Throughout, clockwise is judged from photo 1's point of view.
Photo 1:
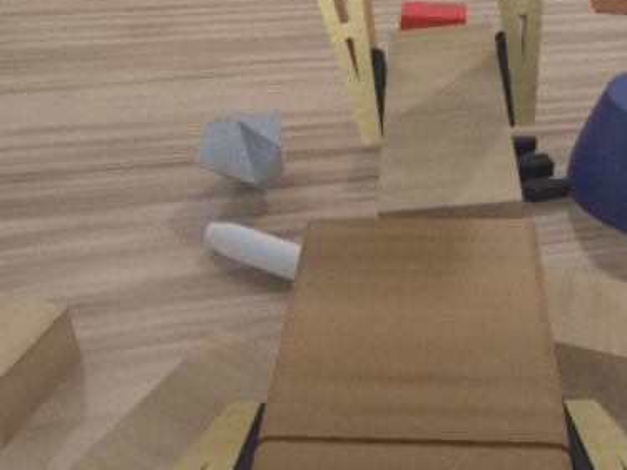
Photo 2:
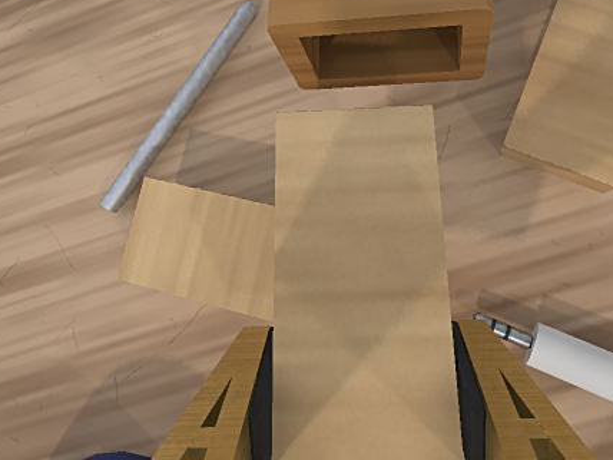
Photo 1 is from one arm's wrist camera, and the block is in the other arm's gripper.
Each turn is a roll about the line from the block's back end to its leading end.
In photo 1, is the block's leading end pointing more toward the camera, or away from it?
Toward

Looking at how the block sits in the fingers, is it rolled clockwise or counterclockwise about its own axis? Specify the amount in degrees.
Clockwise, 1.9°

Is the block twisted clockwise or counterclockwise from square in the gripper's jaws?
Clockwise
